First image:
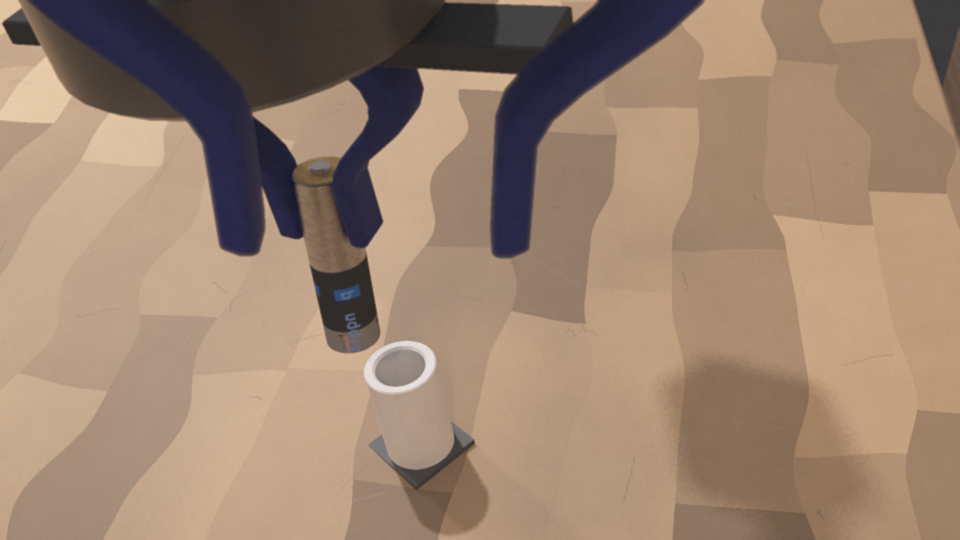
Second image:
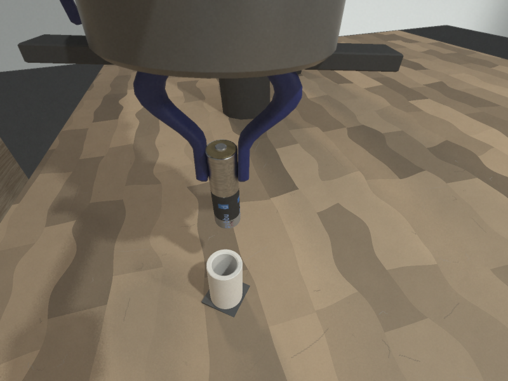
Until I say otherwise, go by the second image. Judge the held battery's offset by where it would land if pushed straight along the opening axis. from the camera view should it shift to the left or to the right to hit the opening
to the left
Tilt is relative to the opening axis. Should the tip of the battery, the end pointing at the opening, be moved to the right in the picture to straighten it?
No
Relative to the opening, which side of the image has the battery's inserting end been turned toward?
Right
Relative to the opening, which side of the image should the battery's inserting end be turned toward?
Left
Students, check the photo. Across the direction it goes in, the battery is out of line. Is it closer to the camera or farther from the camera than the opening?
Farther
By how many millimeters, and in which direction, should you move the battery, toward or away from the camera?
13.1 mm toward the camera
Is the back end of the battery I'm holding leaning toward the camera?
Yes.
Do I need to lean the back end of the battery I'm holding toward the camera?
No.
